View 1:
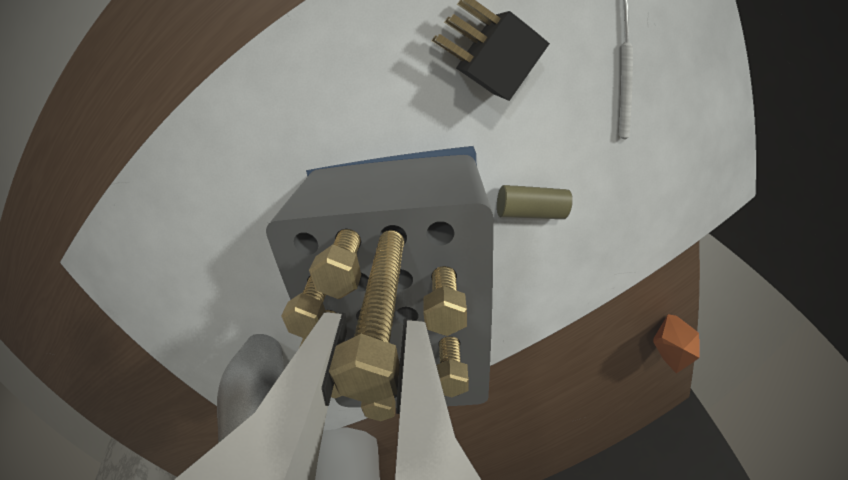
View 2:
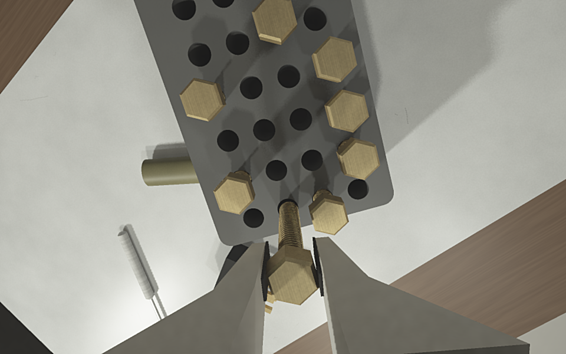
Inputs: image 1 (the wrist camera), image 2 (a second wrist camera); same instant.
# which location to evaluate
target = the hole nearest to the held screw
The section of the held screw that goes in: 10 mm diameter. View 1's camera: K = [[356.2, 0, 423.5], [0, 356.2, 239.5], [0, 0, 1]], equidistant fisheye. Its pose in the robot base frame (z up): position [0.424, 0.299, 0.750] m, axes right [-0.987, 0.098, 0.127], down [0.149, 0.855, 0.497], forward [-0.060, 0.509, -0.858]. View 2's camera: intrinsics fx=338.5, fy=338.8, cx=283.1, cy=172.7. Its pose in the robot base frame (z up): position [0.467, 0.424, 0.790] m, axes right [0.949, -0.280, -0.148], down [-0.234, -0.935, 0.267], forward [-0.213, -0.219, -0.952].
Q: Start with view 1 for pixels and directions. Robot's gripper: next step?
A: It's lined up and straight, so guide it straight in.
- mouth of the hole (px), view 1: (393, 237)
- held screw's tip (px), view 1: (391, 240)
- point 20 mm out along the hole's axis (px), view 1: (387, 266)
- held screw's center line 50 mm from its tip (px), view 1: (373, 334)
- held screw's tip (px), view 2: (288, 210)
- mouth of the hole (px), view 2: (287, 208)
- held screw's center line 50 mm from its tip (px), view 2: (291, 256)
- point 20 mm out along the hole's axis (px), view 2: (288, 223)
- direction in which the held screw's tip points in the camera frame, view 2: [0.00, -0.23, 0.97]
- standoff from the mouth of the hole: 3 mm
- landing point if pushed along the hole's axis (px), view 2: (288, 208)
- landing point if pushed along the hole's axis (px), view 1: (392, 237)
